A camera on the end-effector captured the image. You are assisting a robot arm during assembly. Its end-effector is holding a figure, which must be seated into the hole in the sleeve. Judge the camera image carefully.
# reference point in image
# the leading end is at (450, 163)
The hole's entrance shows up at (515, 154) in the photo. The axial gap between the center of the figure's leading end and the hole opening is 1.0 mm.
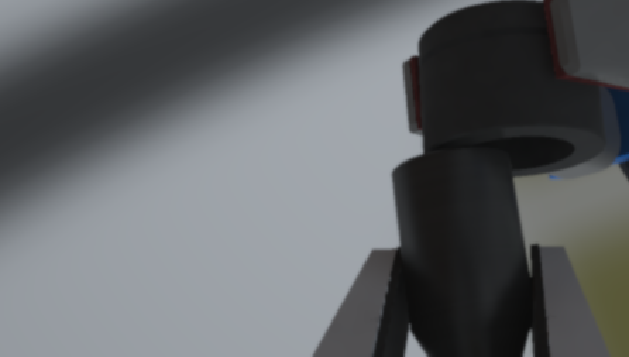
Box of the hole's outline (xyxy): [455, 136, 574, 170]
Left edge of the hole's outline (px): (455, 159)
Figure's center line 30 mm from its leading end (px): (476, 337)
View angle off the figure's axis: 75.2°
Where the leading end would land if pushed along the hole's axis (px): (450, 157)
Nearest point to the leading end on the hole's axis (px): (515, 160)

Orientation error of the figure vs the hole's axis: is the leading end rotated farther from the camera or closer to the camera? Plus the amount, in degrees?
Closer, 1.0°

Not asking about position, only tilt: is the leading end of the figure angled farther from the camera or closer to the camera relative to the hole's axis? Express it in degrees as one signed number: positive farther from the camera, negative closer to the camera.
-1.0

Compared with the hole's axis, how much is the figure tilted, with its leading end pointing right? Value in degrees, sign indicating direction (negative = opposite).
-5.0

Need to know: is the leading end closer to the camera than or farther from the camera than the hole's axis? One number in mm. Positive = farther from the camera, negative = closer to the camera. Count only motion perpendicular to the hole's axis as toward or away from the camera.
-1.3

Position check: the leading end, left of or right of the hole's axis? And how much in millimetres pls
Left, 11.8 mm

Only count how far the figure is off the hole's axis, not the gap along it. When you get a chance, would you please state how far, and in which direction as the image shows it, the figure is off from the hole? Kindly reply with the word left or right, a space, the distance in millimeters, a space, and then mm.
left 11.8 mm
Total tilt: 5.1°
